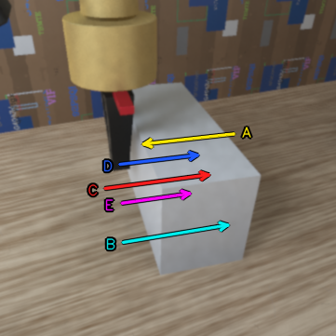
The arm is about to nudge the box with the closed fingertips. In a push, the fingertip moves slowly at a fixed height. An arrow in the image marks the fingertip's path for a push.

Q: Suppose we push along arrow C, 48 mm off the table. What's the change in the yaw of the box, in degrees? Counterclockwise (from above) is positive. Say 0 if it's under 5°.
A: 29
